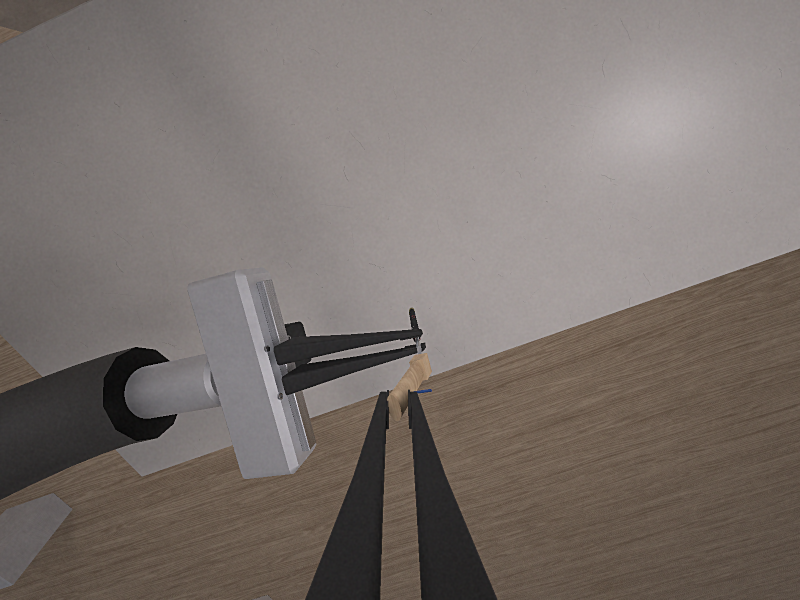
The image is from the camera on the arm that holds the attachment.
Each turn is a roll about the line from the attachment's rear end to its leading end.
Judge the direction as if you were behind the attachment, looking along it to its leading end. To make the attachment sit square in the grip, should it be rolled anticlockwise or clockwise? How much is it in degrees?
15° clockwise
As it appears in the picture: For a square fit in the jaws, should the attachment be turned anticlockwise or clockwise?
clockwise
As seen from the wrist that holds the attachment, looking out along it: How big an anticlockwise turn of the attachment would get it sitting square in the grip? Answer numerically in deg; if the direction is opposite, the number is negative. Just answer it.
-15
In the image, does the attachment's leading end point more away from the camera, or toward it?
away
